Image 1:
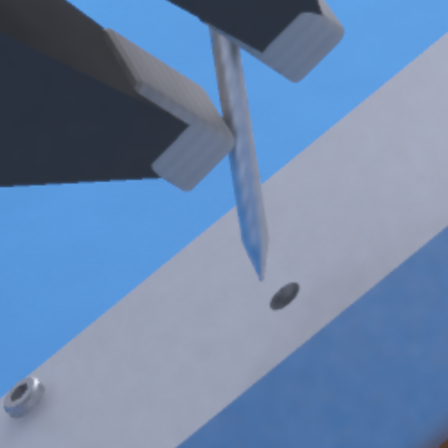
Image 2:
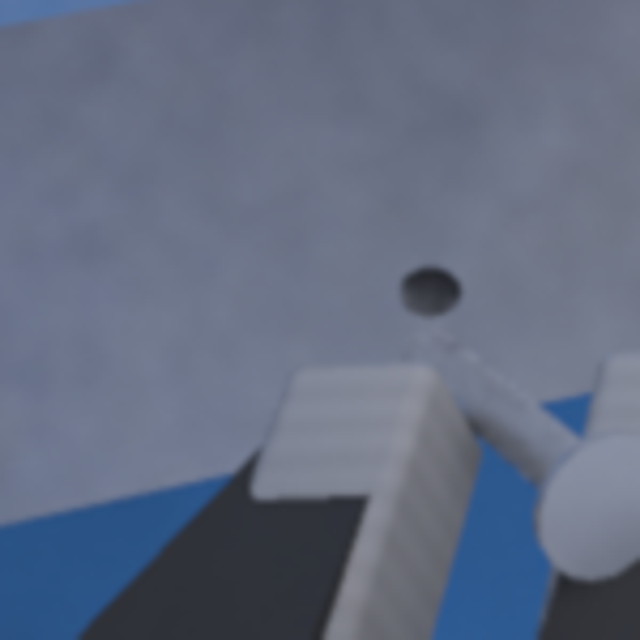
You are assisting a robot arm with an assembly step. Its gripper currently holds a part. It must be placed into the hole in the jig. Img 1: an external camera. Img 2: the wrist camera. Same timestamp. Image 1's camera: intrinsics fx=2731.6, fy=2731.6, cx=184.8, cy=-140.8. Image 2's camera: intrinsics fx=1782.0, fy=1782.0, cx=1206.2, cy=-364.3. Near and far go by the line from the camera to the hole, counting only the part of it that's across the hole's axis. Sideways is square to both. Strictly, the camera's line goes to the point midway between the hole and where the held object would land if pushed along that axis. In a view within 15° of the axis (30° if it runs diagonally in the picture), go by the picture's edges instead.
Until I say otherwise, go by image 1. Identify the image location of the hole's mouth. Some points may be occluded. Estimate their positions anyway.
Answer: (284, 296)

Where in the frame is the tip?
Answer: (261, 280)

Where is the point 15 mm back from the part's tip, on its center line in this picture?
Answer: (242, 154)

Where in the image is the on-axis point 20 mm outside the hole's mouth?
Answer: (181, 180)

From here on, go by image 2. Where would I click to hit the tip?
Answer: (409, 337)

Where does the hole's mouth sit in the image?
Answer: (430, 292)

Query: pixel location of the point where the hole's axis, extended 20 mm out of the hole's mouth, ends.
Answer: (356, 501)

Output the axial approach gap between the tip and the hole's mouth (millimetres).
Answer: 3.8

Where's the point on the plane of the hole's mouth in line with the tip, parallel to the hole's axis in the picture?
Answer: (422, 302)

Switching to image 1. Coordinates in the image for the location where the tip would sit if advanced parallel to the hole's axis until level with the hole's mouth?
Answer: (281, 302)

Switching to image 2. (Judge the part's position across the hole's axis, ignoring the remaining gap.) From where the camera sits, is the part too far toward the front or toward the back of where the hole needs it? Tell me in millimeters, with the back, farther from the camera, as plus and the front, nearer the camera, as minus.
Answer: +1.0 mm

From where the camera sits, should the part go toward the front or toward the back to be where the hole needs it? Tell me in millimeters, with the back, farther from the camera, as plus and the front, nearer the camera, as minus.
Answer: -1.0 mm

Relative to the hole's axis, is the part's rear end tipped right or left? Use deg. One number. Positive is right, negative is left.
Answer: 18

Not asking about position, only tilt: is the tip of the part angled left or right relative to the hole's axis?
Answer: left

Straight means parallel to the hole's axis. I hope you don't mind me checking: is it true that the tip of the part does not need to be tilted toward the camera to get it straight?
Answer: No

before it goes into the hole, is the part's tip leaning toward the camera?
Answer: no
